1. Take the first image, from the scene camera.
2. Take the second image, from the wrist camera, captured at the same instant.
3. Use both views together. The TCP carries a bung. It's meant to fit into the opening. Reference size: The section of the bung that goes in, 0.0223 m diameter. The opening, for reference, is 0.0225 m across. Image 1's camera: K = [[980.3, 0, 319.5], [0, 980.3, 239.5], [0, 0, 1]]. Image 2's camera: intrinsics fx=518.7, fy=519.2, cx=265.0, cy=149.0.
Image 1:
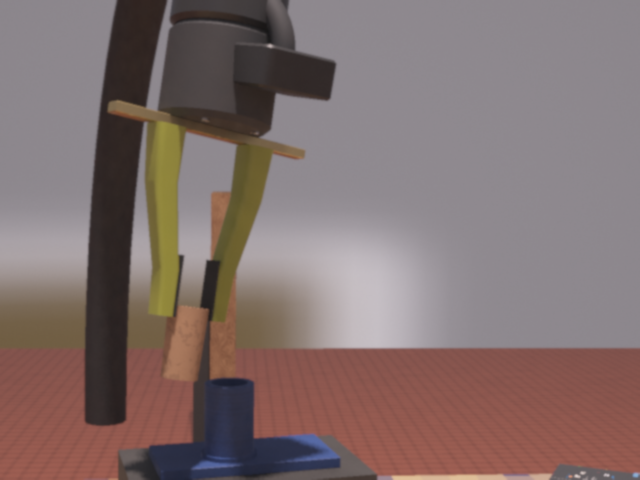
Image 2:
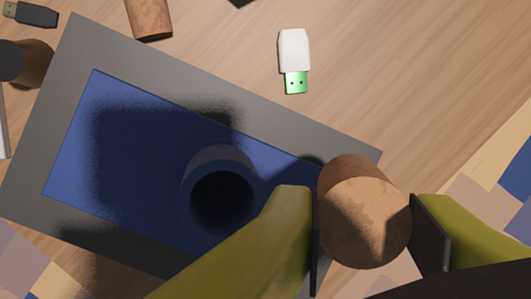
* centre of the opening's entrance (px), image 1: (229, 382)
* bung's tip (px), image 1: (178, 378)
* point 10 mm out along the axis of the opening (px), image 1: (229, 366)
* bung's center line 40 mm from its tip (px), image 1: (188, 309)
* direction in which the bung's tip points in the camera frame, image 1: [-0.13, 0.99, -0.07]
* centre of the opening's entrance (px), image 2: (222, 203)
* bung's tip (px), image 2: (350, 185)
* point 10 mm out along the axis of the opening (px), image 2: (223, 210)
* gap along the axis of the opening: 9 mm
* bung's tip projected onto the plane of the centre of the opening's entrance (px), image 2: (343, 180)
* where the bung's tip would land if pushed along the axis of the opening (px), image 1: (178, 393)

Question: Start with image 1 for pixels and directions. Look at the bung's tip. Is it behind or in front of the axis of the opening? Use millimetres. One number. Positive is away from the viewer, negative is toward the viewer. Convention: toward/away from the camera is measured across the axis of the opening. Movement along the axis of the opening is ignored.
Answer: -29

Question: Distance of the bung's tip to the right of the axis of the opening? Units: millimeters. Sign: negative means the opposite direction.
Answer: -30

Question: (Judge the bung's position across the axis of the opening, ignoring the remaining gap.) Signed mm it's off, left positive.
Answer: 30 mm

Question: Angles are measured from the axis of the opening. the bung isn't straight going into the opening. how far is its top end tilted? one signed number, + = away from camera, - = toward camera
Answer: +7°

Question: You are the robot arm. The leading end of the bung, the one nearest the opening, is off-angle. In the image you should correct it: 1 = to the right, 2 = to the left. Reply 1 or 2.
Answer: 1
